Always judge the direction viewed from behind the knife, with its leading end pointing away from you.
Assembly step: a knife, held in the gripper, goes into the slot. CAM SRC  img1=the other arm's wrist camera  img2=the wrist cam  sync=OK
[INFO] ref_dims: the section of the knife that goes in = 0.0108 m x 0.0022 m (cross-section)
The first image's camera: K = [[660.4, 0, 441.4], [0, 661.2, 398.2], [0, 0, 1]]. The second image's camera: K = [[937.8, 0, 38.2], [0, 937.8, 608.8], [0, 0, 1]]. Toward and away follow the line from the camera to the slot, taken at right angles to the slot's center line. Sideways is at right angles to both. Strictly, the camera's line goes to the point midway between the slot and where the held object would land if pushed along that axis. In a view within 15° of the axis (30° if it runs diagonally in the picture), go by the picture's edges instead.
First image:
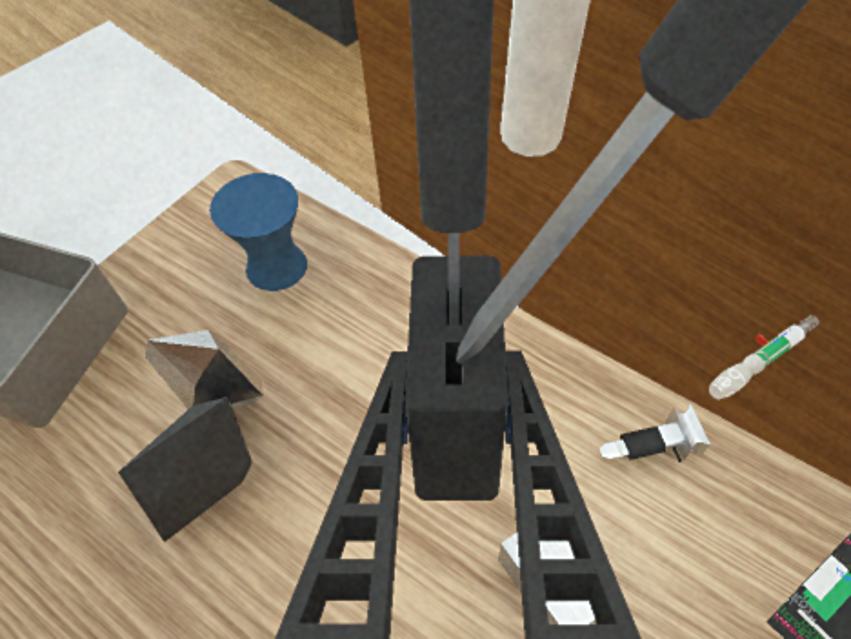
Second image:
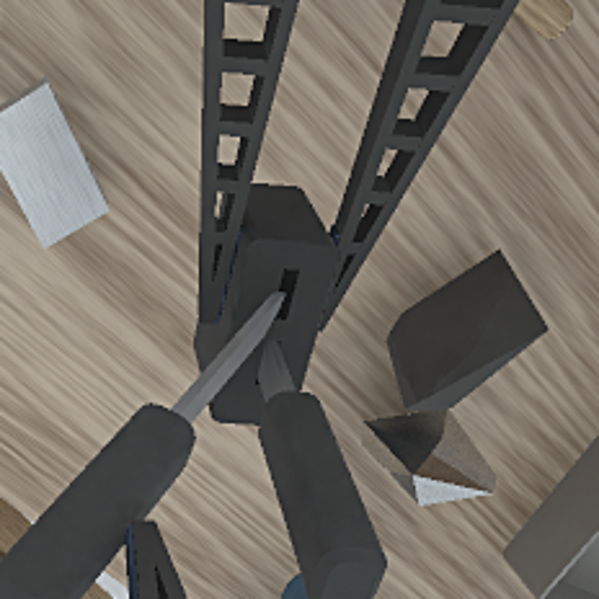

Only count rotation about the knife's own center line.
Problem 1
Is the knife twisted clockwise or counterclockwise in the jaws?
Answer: clockwise
